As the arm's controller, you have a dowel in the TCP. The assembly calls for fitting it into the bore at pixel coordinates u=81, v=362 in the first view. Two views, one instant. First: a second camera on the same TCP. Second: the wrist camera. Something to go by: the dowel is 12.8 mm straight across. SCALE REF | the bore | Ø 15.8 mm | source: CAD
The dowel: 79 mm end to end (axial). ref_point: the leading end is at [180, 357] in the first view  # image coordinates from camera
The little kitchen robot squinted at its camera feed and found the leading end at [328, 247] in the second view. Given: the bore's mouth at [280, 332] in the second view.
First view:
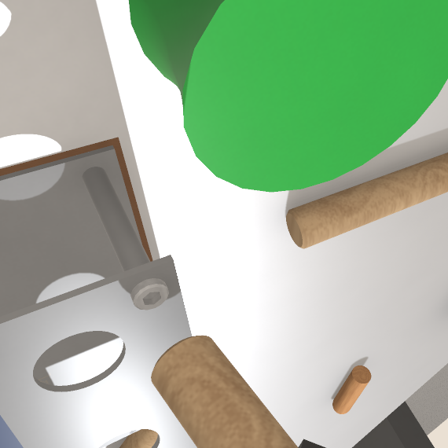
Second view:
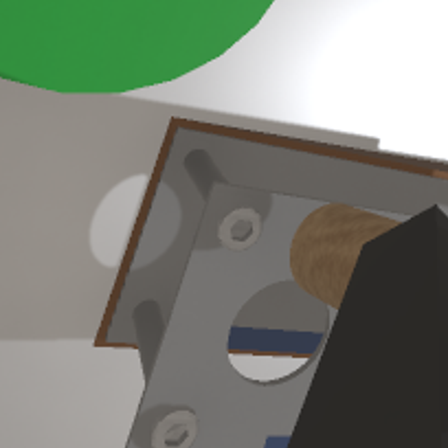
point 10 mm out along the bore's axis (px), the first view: [95, 404]
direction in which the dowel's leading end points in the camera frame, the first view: [-0.67, -0.59, 0.45]
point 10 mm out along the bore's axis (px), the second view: [299, 365]
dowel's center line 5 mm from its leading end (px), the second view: [343, 254]
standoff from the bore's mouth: 8.4 mm
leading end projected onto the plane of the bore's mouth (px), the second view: [310, 228]
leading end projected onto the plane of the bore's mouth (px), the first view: [165, 326]

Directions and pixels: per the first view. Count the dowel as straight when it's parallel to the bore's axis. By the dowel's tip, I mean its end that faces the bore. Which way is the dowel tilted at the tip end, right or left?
Left

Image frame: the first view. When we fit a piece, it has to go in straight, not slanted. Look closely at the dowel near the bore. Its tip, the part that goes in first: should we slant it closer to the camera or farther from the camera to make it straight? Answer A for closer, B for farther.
B

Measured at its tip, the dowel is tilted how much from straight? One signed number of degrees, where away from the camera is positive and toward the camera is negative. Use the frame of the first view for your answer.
-5°

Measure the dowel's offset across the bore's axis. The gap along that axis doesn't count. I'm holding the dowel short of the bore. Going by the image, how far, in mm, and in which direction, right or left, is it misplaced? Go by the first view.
15.8 mm, right

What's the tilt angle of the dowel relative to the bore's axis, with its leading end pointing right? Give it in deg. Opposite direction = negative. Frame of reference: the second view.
-8

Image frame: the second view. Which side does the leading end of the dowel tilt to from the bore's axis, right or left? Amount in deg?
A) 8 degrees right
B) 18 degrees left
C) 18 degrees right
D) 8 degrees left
D
